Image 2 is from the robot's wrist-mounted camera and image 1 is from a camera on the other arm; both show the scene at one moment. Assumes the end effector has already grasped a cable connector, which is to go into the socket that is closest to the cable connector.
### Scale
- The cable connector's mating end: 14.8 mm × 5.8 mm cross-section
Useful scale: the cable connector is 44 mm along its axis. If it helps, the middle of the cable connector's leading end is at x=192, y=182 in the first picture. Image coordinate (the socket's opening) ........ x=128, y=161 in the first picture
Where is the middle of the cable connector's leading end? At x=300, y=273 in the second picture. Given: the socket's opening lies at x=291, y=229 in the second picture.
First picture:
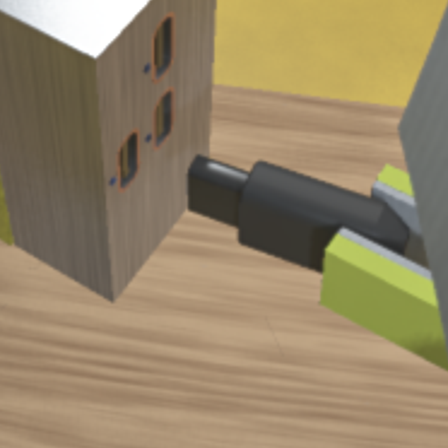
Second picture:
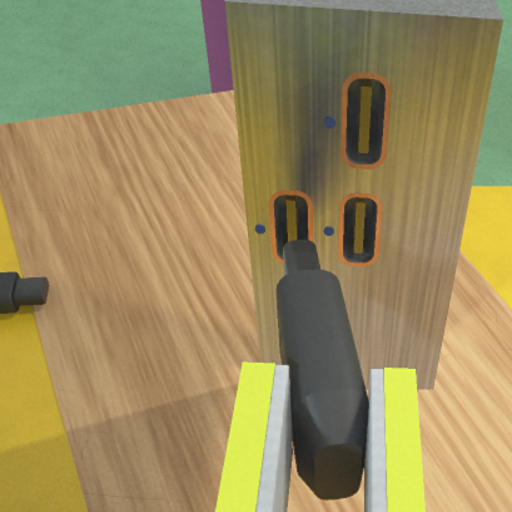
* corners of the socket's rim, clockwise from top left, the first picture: x=136, y=127, x=137, y=172, x=121, y=193, x=118, y=148
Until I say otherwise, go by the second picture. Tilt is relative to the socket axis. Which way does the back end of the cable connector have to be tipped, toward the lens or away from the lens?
Away from the lens
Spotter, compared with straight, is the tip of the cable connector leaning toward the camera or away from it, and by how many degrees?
Away from the camera, 2°
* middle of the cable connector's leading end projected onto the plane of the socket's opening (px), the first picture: x=133, y=152
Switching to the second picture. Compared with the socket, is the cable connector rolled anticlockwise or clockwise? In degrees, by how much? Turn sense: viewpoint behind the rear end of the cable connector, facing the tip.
0°
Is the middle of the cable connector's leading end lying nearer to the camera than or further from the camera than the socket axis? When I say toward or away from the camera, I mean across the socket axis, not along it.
nearer
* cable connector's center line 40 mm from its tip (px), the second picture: x=333, y=448
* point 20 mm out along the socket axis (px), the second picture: x=288, y=299
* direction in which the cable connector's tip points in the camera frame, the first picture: [-0.89, -0.29, 0.34]
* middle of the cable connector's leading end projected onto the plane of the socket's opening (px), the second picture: x=301, y=225
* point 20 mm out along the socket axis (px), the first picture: x=212, y=204
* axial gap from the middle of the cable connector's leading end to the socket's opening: 14.2 mm
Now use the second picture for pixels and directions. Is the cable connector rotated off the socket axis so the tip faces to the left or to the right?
left
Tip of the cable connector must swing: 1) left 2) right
2
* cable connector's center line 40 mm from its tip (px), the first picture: x=381, y=248
